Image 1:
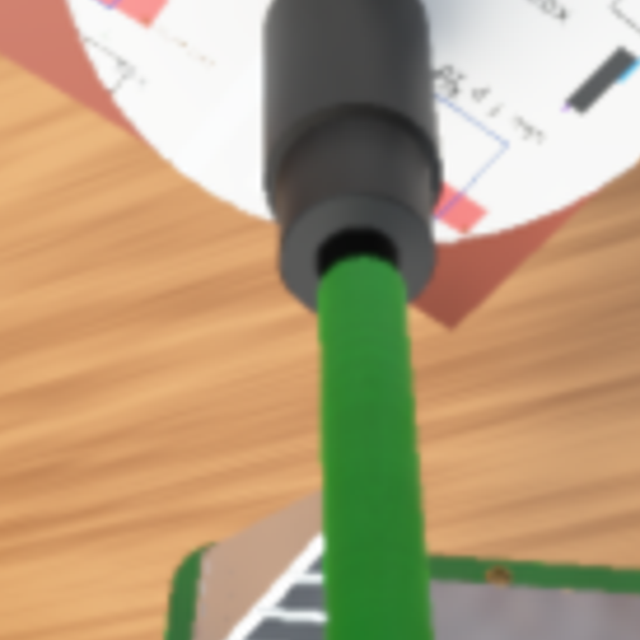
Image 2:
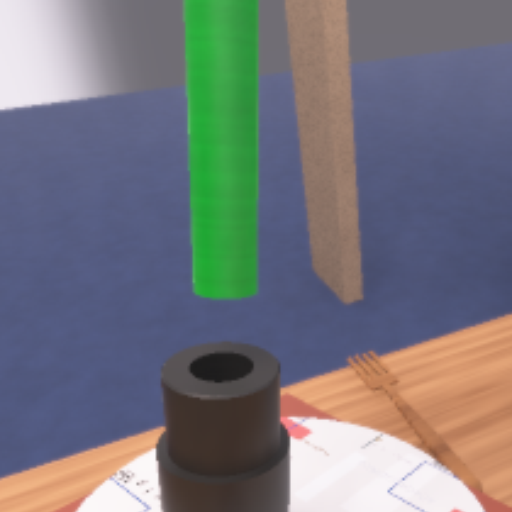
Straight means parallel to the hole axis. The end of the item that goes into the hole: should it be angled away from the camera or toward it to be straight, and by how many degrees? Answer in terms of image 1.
Toward the camera, 7°
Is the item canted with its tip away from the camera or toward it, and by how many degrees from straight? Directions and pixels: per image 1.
Tip away from the camera, 7°
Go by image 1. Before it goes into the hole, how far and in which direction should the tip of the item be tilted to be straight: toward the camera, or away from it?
7° toward the camera
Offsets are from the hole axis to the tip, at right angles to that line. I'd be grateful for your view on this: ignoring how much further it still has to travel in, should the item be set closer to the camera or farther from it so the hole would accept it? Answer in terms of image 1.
farther
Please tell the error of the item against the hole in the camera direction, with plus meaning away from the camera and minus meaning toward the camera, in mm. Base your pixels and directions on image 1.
-4.8 mm
